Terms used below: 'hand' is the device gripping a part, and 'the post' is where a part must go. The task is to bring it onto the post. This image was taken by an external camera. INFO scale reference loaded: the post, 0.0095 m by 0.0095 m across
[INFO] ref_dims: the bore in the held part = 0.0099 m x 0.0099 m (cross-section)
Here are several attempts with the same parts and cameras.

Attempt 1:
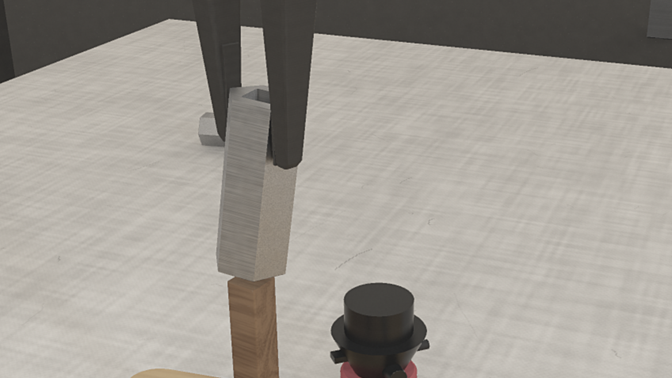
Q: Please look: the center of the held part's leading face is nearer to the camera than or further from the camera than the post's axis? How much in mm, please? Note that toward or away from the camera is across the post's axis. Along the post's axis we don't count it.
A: 0.0 mm
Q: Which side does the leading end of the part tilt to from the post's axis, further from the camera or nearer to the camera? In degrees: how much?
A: 0°
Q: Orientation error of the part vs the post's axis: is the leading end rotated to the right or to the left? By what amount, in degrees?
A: Left, 8°
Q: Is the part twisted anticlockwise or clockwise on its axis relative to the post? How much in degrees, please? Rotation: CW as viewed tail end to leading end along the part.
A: Anticlockwise, 13°
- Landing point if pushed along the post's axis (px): [251, 279]

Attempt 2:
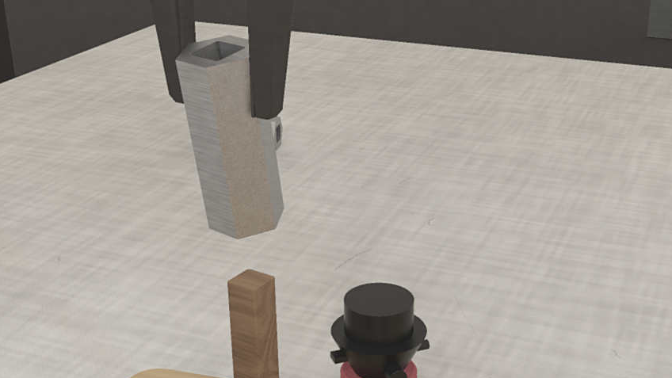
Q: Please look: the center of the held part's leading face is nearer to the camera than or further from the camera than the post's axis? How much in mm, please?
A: Nearer, 0.1 mm
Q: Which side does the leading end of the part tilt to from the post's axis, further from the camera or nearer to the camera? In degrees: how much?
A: Further, 6°
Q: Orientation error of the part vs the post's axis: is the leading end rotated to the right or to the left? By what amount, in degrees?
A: Right, 6°
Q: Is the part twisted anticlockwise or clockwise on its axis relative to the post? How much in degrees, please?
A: Clockwise, 6°
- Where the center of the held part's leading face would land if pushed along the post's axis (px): [250, 279]

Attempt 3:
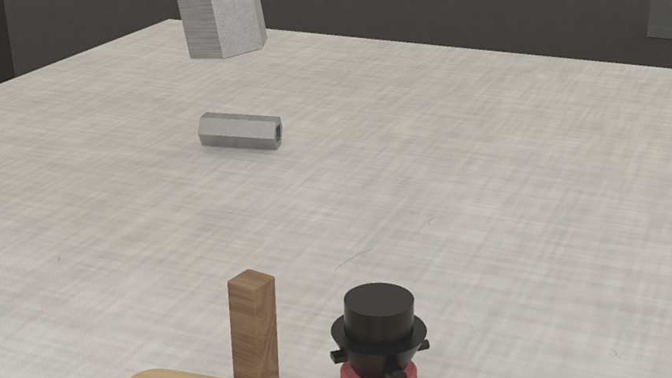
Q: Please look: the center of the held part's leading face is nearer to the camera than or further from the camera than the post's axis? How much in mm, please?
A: Further, 1.7 mm
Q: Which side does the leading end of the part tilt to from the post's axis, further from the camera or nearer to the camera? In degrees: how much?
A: Nearer, 2°
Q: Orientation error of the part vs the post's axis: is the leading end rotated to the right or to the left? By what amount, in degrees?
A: Right, 8°
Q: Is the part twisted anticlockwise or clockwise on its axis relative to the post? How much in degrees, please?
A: Anticlockwise, 2°
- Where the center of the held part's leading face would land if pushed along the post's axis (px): [243, 277]

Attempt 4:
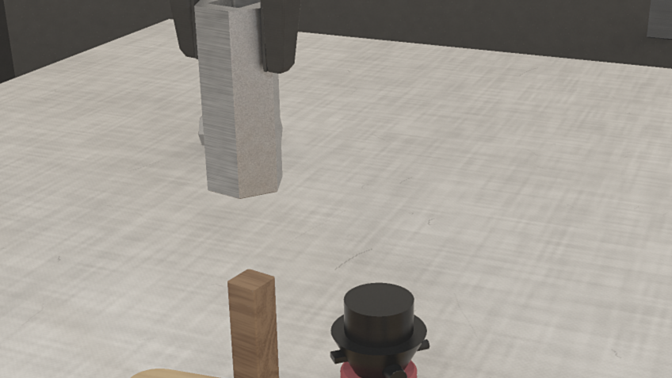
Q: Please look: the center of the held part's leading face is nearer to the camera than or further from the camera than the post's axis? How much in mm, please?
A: 0.0 mm
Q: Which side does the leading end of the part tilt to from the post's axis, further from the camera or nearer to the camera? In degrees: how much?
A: 0°
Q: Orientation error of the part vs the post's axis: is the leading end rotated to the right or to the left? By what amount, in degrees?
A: 0°
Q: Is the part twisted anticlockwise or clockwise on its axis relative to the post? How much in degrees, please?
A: 0°
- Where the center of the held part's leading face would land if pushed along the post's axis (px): [251, 279]

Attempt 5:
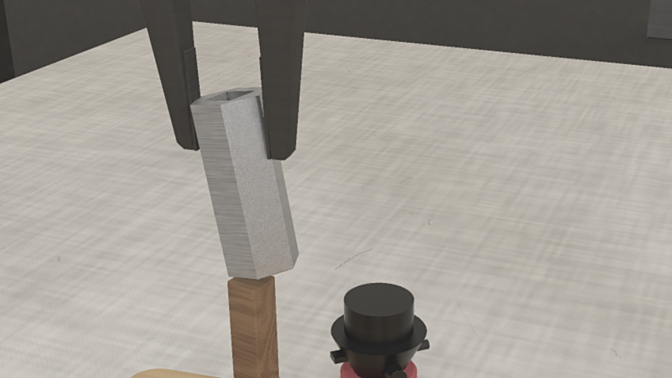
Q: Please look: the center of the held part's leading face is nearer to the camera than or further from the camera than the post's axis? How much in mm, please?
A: Further, 0.7 mm
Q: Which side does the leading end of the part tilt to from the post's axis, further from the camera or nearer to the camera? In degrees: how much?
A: Nearer, 7°
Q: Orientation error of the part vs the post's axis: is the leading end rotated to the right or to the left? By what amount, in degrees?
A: Right, 8°
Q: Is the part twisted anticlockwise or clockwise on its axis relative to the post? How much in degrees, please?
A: Clockwise, 1°
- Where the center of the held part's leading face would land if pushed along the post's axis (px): [264, 277]

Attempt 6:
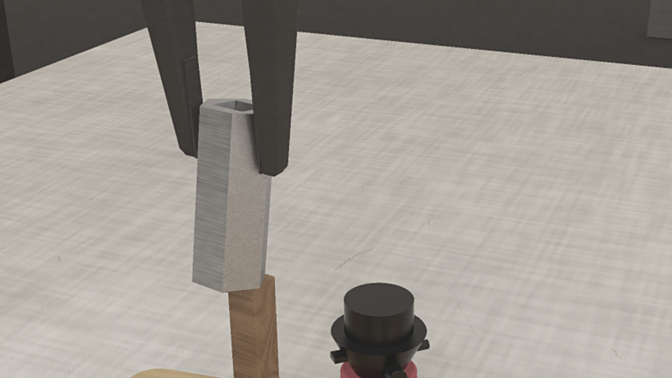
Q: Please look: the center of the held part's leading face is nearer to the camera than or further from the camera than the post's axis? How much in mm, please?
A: Nearer, 2.1 mm
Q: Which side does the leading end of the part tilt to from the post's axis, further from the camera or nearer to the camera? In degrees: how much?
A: Nearer, 6°
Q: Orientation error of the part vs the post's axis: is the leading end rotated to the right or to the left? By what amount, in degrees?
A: Left, 6°
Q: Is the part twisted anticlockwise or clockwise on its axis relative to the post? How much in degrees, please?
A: 0°
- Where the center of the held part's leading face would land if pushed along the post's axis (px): [229, 284]

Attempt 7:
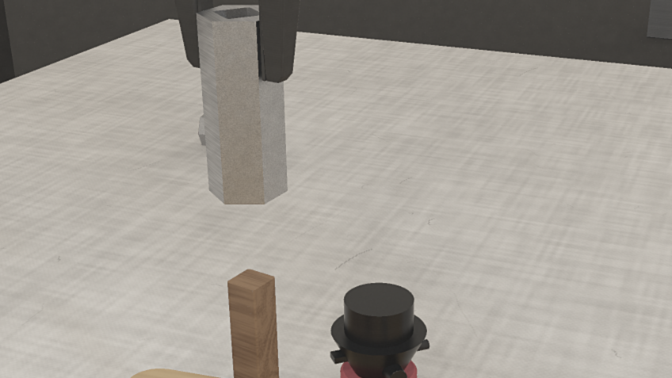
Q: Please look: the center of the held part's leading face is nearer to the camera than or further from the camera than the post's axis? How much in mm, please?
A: Further, 2.7 mm
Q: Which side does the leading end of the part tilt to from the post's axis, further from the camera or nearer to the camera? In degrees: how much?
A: 0°
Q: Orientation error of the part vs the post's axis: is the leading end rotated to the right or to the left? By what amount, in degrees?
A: 0°
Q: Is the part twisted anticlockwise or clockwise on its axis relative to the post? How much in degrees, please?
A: Clockwise, 28°
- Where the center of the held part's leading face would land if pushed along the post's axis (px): [252, 274]

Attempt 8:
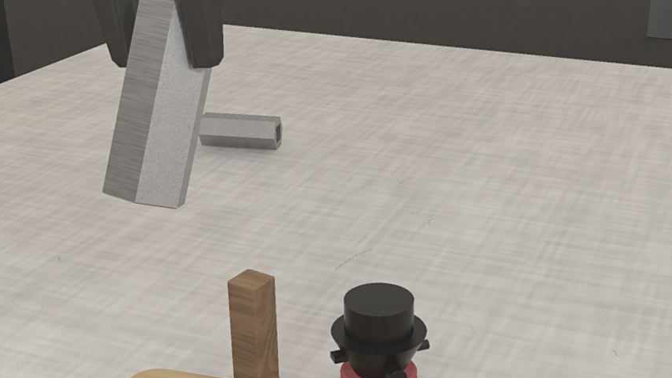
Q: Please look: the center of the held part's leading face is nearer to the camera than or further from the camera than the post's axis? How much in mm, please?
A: Nearer, 14.1 mm
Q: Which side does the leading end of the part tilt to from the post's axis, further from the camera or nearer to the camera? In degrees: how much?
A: Nearer, 15°
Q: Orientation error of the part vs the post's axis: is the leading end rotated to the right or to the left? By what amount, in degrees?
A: Left, 16°
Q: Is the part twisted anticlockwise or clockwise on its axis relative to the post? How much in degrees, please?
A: Anticlockwise, 1°
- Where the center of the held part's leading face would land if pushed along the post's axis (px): [155, 313]
